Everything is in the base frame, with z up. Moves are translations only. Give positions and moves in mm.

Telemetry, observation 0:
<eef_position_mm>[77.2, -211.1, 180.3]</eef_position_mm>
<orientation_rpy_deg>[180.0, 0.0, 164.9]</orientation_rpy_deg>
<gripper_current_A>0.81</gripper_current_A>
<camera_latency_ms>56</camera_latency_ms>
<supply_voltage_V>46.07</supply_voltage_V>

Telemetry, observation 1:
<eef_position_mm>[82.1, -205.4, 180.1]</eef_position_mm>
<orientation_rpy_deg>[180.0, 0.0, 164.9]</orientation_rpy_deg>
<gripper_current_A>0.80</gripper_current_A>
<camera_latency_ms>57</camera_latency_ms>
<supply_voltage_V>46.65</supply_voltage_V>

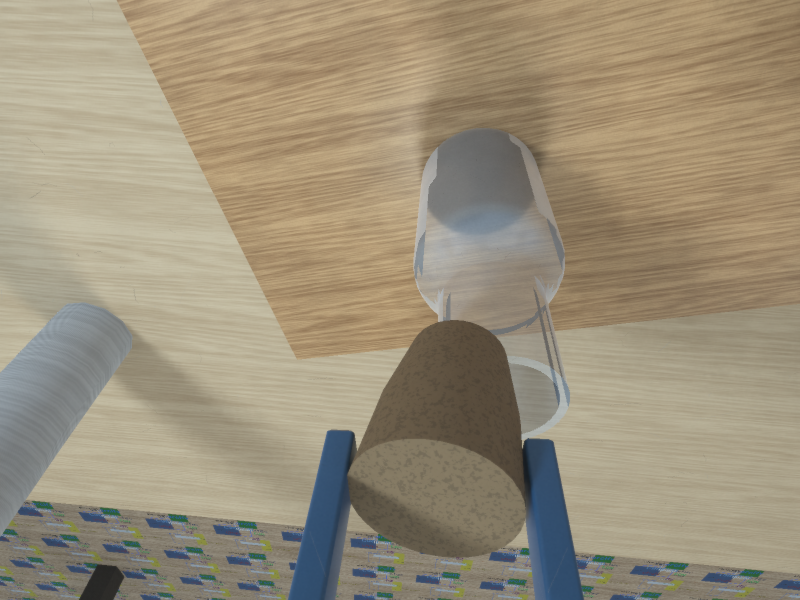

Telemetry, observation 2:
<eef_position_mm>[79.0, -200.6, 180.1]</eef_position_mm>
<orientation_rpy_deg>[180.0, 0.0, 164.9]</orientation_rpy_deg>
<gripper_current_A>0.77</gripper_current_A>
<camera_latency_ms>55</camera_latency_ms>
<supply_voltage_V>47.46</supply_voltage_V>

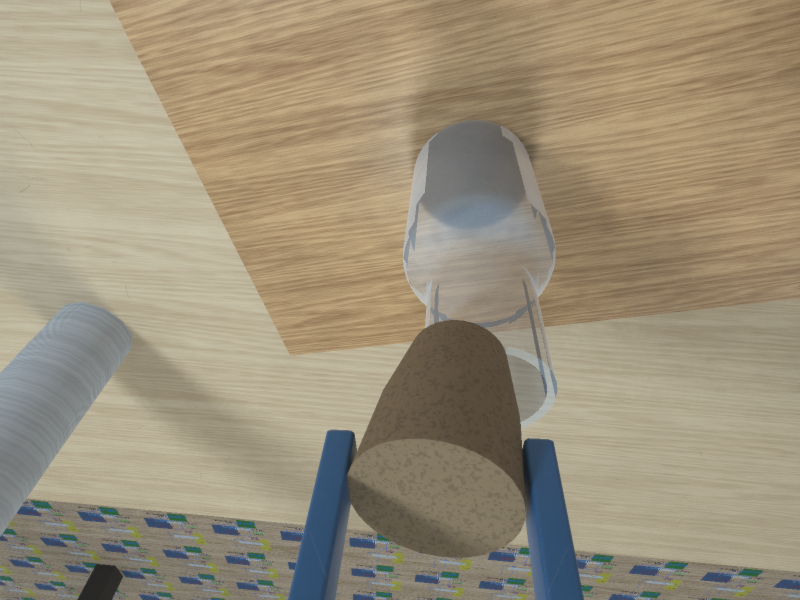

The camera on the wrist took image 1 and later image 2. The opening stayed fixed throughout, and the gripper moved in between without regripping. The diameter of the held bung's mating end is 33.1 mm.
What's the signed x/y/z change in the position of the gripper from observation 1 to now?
[-3.1, 4.8, 0.0]
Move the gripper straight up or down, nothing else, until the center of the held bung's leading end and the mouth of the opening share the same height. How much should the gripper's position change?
[0.0, 0.0, -3.3]
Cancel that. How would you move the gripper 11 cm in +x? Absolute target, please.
[189.0, -200.6, 180.1]
